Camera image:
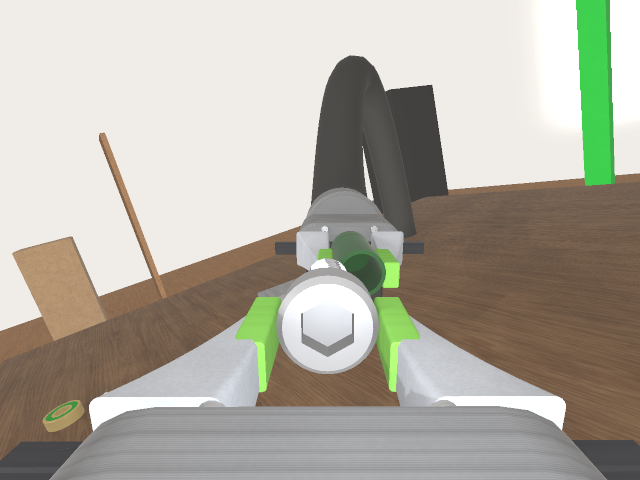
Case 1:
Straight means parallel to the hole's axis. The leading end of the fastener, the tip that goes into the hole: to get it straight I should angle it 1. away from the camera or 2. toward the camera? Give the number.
2
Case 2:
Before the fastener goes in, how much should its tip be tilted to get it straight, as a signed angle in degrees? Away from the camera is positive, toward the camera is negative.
-6°
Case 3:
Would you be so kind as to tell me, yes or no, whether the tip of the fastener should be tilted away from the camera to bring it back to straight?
No
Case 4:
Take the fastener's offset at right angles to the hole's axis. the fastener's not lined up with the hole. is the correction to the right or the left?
to the right
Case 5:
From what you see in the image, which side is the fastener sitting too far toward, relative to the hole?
The left
